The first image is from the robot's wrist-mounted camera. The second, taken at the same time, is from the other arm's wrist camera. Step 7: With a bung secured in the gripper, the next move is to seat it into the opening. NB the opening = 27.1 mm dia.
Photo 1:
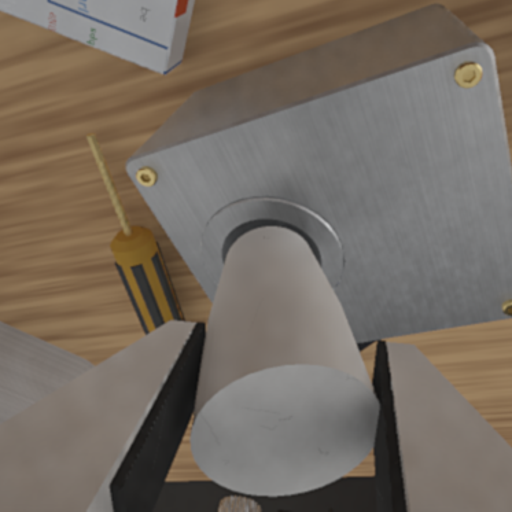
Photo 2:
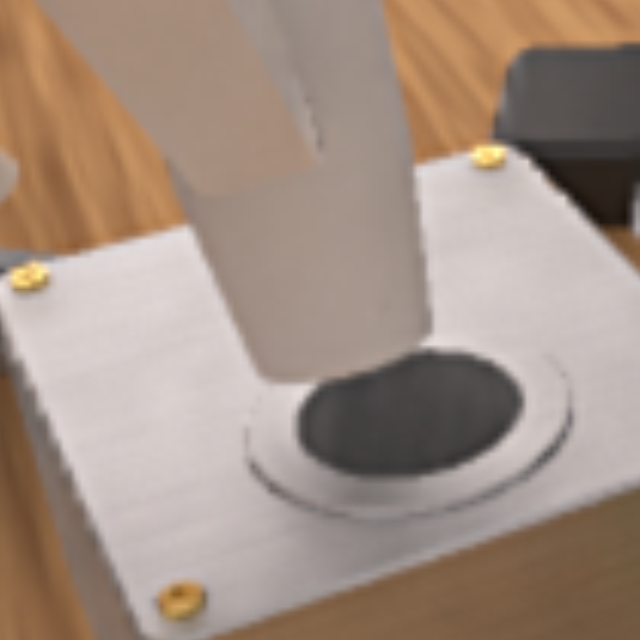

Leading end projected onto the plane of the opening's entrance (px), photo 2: (355, 409)
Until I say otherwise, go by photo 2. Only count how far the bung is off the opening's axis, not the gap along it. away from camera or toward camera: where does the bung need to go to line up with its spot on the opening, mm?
toward camera, 2 mm
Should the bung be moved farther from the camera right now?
No
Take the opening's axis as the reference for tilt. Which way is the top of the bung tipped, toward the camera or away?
away
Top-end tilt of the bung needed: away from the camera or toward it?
The top end needs tilting 15° toward the camera.
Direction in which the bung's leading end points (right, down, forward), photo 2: [0.17, 0.92, 0.35]
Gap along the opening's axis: 9 mm
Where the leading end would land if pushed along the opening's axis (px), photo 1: (275, 241)
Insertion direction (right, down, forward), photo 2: [0.02, 0.83, 0.55]
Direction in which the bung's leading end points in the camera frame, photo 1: [-0.13, -0.42, 0.90]
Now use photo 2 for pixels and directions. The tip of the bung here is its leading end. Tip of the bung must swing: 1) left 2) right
1
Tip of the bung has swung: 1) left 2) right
2
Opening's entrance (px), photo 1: (271, 260)
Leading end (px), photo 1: (269, 264)
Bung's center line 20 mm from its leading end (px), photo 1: (276, 321)
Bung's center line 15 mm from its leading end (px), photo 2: (311, 226)
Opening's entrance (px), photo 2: (410, 410)
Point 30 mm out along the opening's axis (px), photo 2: (375, 189)
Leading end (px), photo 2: (345, 347)
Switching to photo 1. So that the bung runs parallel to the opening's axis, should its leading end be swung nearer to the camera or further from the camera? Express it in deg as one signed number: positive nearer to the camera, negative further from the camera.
10
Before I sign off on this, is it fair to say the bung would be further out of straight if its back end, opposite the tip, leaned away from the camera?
No
